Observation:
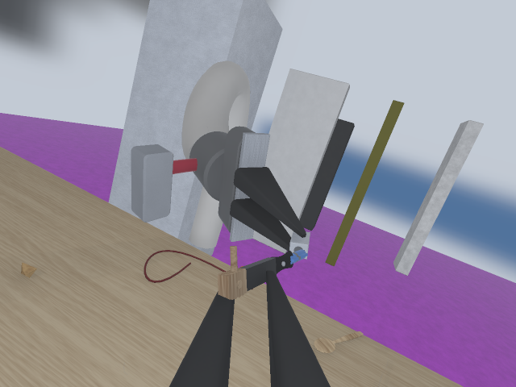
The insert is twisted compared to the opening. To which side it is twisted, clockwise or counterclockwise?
Counterclockwise
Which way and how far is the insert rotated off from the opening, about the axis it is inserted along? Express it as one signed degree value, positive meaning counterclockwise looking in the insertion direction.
+12°
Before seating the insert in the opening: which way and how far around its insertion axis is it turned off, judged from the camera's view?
counterclockwise 12°
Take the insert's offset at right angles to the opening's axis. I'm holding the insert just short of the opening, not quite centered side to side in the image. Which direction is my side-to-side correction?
Leftward.
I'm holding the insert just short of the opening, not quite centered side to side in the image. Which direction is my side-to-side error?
Rightward.
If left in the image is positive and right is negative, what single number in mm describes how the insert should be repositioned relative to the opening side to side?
+2.5 mm
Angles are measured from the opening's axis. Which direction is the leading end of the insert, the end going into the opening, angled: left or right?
right
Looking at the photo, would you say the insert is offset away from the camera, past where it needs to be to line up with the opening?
No
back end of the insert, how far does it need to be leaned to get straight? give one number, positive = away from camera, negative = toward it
+10°
